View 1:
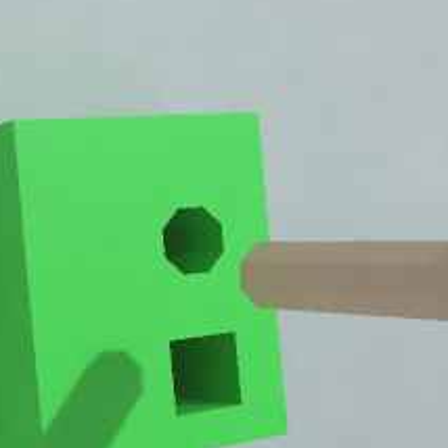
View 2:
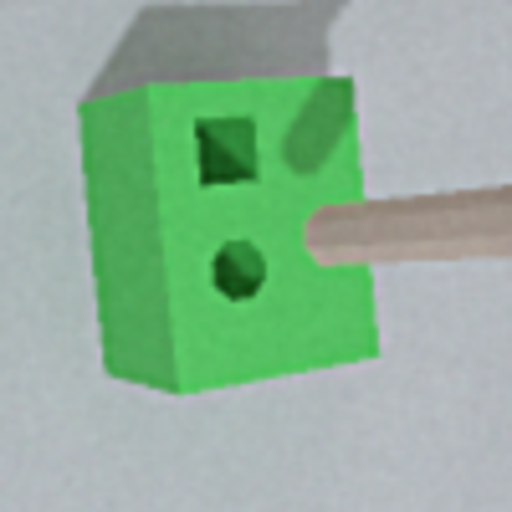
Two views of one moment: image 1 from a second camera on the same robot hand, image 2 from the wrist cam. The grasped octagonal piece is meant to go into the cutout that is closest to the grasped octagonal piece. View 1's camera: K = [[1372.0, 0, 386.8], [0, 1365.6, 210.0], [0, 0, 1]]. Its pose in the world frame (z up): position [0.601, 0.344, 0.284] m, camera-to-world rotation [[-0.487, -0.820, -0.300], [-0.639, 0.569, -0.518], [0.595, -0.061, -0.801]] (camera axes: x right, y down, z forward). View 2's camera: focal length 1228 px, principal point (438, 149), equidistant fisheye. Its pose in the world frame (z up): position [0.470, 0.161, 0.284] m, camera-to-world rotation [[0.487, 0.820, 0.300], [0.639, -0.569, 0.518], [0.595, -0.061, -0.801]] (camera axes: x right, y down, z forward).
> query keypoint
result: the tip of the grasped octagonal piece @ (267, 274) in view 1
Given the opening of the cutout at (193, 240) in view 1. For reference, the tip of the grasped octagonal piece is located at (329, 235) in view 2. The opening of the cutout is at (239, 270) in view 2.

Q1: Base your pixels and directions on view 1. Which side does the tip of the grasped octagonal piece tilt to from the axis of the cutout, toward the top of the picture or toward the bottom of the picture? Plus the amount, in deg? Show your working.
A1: Tip at (267, 274)
30 mm back along its center line: (378, 277)
If it were straight, that would be at (381, 269)
The difference has a component of 7.9 px toward the bottom of the picture
At about 7.19 px/mm, that's 7.9 / 7.19 = 1.1 mm
Its tail end leans asin(1.1 / 30) = 2° that way, so its tip points toward the top of the picture
Answer: up, 2°

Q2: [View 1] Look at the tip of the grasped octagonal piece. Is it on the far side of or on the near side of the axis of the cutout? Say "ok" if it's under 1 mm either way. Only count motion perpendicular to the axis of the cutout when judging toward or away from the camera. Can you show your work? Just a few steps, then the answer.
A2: View 1: tip at (267, 274), cutout at (193, 240)
View 2: tip at (329, 235), cutout at (239, 270)
Let g be the gap along the axis, d the offset away from view 1's camera, and s the offset downward in view 1
s ≈ 6.5 mm
In view 1 it looks 11.0 mm out along the axis: 0.48 g + 0.88 d - 0.02 s = 11.0
In view 2 it looks 15.4 mm out along the axis: 0.46 g - 0.88 d - 0.12 s = 15.4
Solving: g = 29.1 mm, d = -3.2 mm
Answer: near side

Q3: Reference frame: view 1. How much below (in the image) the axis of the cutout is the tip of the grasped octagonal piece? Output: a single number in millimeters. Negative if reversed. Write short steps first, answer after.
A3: Tip at (267, 274), cutout at (193, 240)
Gap along the axis ≈ 29.1 mm
Pushed straight in, it lands at (179, 278)
Its miss has a component of 36.9 px toward the bottom of the picture
Scale that way ≈ 5.72 px/mm
Offset = 36.9 / 5.72 = 6.5 mm
Answer: 6.5
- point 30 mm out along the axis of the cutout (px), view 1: (285, 232)
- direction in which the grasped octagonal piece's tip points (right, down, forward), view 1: [-0.58, 0.02, 0.81]
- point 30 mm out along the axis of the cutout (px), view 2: (318, 274)
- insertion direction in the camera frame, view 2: [-0.60, 0.06, 0.80]
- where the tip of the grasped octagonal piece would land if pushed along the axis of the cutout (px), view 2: (251, 235)
